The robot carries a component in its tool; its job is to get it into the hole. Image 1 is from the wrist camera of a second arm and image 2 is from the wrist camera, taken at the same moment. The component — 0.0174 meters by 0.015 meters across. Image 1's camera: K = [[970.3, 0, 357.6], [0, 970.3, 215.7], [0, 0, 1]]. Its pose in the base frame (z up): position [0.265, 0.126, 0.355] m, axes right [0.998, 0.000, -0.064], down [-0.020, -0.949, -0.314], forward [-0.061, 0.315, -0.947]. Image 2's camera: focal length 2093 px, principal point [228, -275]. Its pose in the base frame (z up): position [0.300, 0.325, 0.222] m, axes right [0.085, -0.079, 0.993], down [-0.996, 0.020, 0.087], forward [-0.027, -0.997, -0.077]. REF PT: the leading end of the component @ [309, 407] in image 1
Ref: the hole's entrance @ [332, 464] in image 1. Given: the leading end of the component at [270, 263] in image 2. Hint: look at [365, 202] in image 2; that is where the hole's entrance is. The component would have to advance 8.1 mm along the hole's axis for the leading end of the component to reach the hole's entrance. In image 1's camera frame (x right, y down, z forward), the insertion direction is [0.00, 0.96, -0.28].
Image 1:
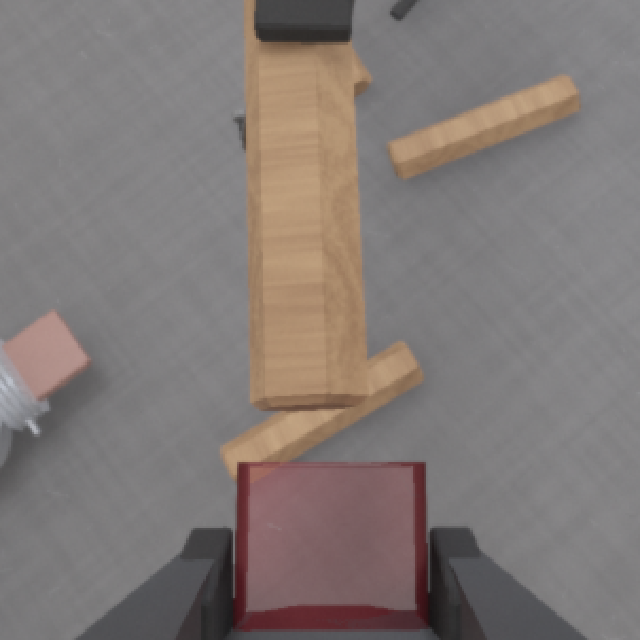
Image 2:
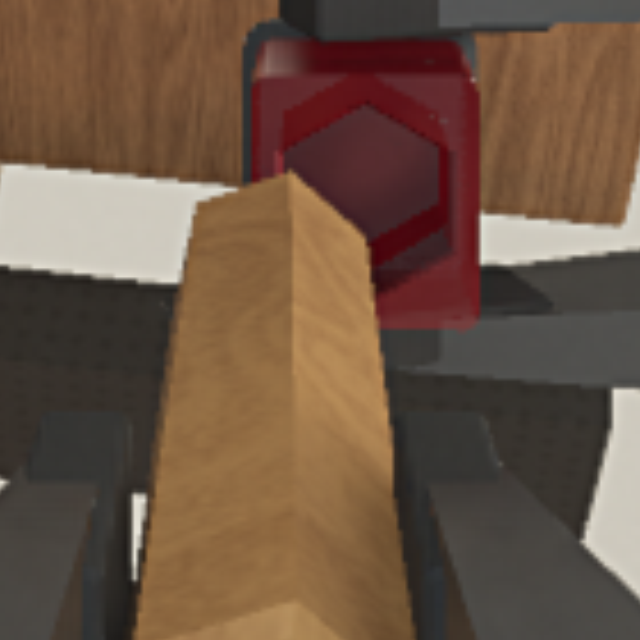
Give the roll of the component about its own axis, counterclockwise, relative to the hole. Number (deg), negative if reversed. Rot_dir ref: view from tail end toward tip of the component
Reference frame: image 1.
-11.9

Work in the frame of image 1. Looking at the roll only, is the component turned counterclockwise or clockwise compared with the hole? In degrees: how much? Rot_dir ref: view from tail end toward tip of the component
clockwise, 11.9°

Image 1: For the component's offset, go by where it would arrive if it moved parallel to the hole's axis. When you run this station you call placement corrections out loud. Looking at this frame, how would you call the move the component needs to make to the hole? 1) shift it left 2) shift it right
2

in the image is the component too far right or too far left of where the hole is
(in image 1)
too far left

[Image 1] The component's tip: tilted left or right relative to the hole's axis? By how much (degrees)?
right, 2.5°

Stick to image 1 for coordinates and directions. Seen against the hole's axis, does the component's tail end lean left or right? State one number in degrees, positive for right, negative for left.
-2.5

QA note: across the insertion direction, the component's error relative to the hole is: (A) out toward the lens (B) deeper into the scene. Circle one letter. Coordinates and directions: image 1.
B

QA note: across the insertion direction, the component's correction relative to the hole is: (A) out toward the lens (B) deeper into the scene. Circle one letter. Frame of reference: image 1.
A
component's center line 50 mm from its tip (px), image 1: [298, 82]
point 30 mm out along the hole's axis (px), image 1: [333, 244]
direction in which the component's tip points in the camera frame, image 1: [0.05, 0.96, -0.26]
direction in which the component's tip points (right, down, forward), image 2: [0.03, -0.07, 1.00]
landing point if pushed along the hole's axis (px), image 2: [272, 238]
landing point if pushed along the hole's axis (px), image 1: [308, 466]

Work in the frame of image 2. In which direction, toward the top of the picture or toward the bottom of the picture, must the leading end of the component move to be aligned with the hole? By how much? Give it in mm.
up, 3 mm

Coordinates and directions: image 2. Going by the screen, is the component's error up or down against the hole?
The error is down on the screen.

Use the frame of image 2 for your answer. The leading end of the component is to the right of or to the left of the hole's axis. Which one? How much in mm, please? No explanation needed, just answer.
left, 8 mm

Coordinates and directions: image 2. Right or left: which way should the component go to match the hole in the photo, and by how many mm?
Right, 8 mm
